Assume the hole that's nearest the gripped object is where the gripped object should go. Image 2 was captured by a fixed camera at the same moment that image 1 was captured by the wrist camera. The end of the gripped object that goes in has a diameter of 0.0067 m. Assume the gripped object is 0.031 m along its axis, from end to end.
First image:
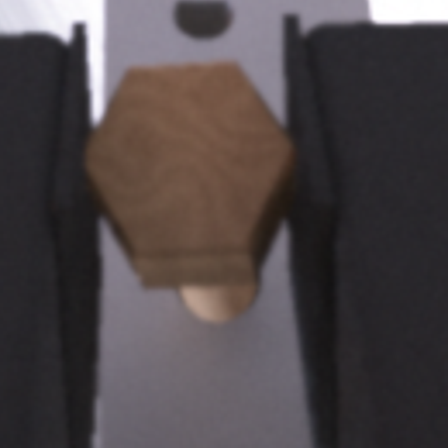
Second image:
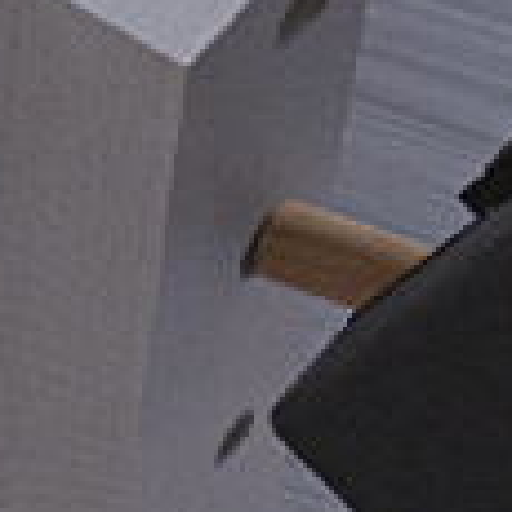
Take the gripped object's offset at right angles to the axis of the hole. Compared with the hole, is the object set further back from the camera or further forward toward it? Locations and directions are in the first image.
Further forward
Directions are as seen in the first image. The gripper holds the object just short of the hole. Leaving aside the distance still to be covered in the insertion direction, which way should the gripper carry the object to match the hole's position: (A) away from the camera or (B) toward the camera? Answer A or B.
A
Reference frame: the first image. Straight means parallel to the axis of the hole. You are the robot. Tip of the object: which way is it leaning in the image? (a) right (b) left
a
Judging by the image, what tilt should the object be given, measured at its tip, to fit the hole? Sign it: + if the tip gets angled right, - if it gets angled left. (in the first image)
-4°
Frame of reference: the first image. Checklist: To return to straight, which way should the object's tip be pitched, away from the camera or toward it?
The tip should be pitched 11° toward the camera.
